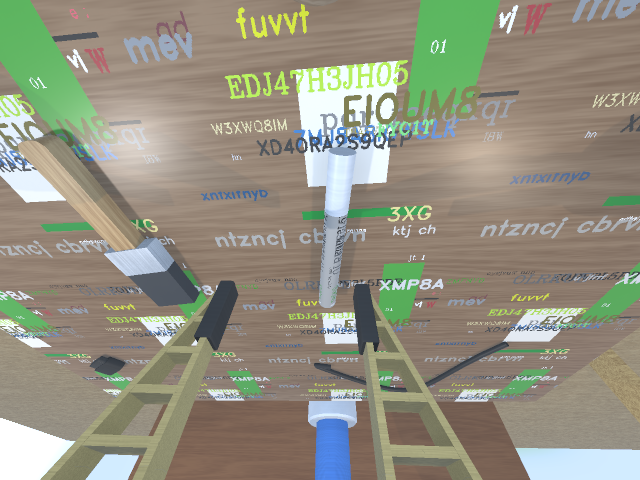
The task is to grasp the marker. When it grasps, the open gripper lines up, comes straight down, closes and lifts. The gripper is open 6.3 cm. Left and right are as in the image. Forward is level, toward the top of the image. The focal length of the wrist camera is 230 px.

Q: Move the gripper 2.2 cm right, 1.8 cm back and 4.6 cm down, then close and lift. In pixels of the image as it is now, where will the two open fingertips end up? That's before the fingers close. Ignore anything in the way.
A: (290, 256) and (375, 258)

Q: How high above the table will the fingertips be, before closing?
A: 1.9 cm

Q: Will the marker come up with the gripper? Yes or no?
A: No

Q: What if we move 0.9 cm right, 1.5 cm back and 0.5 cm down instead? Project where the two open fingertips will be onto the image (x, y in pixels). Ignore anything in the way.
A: (260, 297) and (366, 300)

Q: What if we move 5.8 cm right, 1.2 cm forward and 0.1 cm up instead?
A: (345, 275) and (473, 278)

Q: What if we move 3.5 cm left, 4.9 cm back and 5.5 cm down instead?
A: (228, 275) and (301, 277)

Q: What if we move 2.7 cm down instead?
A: (249, 254) and (349, 257)
